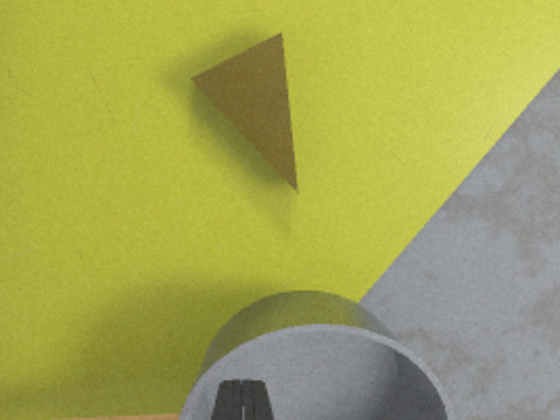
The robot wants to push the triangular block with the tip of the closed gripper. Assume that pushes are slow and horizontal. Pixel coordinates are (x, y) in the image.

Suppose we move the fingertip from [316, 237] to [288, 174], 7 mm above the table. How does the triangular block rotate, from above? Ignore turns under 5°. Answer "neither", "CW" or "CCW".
neither
